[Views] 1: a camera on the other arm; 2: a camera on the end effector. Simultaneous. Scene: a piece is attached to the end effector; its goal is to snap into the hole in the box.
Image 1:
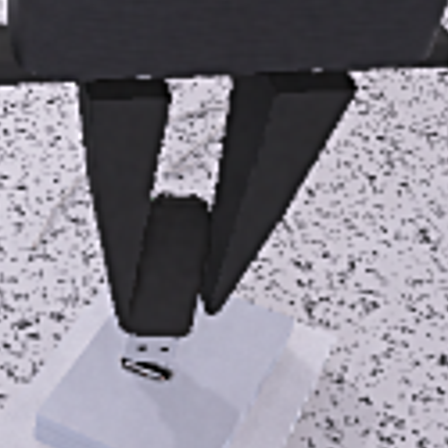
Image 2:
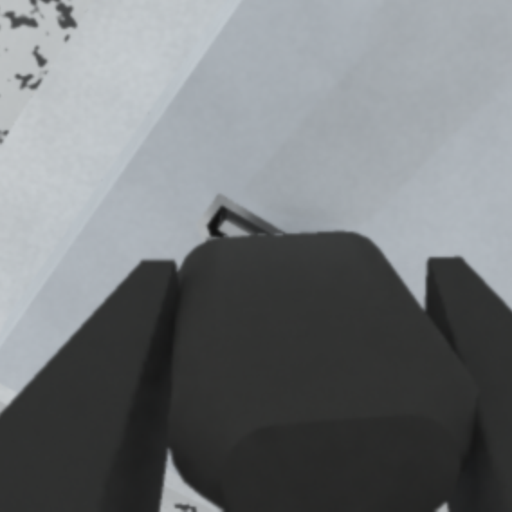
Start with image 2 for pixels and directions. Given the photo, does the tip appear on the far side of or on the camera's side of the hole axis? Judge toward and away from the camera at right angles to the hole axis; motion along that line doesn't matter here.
camera's side
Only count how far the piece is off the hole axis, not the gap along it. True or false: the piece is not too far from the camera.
True
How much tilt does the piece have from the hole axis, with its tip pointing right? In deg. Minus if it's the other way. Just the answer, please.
-5
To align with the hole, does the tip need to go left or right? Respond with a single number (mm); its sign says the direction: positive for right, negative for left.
-0.9
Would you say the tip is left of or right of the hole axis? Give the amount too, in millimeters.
right, 0.9 mm
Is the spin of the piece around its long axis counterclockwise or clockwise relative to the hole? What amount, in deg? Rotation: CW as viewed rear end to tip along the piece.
counterclockwise, 35°
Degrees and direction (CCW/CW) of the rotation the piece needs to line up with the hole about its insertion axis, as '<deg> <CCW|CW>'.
35 CW
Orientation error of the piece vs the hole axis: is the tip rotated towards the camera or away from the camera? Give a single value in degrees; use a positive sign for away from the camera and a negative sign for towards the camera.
16
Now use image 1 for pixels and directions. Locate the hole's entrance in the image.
(144,368)
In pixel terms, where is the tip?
(148,358)
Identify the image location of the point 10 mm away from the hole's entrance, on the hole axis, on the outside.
(149,342)
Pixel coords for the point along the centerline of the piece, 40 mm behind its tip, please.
(176,221)
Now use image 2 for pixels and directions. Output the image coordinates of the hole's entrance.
(266,255)
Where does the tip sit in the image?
(275,254)
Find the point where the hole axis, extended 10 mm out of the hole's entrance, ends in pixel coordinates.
(264,310)
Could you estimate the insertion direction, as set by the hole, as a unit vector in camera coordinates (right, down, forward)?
[-0.03, -0.36, 0.93]
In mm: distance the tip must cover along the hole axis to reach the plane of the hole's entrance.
2.3 mm
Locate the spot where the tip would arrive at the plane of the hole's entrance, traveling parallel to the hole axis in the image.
(275,243)
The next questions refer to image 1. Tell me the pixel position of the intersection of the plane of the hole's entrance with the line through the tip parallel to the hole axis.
(147,364)
